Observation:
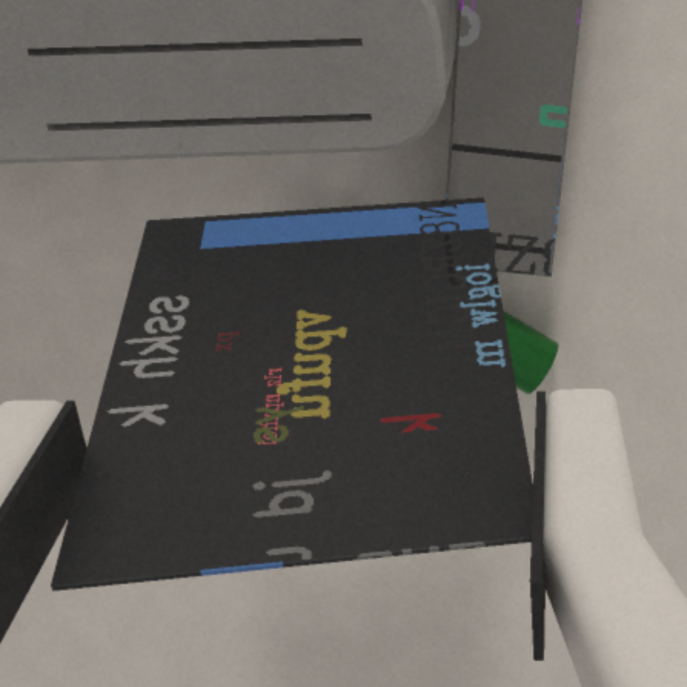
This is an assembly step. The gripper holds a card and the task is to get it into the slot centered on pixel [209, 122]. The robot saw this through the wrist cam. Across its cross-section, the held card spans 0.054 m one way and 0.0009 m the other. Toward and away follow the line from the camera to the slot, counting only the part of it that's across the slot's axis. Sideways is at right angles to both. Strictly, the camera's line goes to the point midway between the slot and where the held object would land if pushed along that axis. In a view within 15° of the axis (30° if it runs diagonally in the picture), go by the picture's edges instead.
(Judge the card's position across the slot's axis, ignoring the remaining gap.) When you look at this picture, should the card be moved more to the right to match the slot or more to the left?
left
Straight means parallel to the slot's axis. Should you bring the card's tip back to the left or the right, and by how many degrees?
The right, 8.6°
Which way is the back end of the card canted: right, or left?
It's canted right.
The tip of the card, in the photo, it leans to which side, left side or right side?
left
